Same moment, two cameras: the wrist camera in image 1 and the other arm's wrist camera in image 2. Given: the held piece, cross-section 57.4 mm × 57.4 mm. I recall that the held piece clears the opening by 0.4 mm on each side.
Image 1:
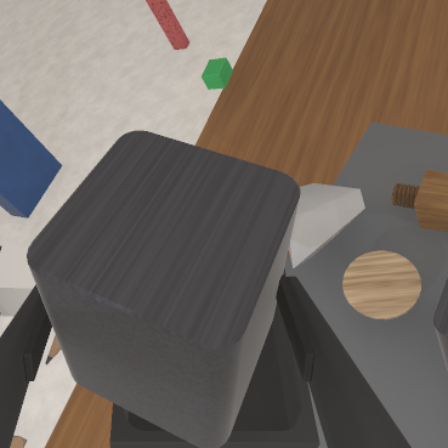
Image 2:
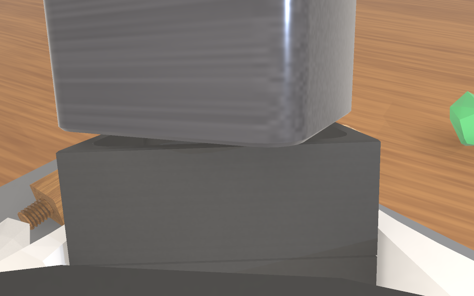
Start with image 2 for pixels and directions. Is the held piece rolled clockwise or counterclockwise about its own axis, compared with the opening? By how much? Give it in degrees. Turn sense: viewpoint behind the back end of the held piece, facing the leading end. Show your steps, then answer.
Across its leading end, its midline runs from (135, 115) to (330, 124)
Matched to the opening, that would run from (111, 121) to (329, 117)
So it's rolled about 26° clockwise
So: clockwise, 26°
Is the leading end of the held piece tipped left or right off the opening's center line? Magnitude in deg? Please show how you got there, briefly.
Leading end at (220, 119)
20 mm back along its center line: (218, 37)
If it were straight, that would be at (216, 38)
The difference has a component of 1.4 px right
At about 4.09 px/mm, that's 1.4 / 4.09 = 0.3 mm
Its back end leans asin(0.3 / 20) = 1° that way, so its leading end points left
So: left, 1°
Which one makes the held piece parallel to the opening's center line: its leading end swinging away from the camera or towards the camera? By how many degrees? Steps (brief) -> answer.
If it were straight, the held piece would be seen about 84° from end-on
It's seen about 82° from end-on
Its back end leans 84 - 82 = 2° towards the camera, so its leading end points away from the camera
So: towards, 2°
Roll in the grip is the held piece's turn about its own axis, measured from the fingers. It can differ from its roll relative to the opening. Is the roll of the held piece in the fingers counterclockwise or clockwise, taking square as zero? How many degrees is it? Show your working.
Across its leading end, its midline runs from (135, 115) to (330, 124)
Square in the fingers, that would run from (111, 121) to (329, 117)
So it's rolled about 26° clockwise
So: clockwise, 26°
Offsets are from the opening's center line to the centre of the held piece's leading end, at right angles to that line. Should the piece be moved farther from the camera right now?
Yes
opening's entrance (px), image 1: (208, 343)
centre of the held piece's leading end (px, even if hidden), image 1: (175, 338)
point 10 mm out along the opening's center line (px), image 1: (210, 329)
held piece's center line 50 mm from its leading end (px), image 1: (171, 255)
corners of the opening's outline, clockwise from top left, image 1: (131, 274), (277, 274), (306, 431), (121, 431)
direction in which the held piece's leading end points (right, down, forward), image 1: [0.03, 0.72, 0.69]
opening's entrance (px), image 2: (223, 126)
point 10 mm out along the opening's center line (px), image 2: (221, 91)
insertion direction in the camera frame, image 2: [0.04, 0.98, 0.17]
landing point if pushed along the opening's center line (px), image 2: (221, 131)
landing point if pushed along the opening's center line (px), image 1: (175, 342)
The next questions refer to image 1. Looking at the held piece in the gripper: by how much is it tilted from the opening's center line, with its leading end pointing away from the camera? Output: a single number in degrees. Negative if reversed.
1
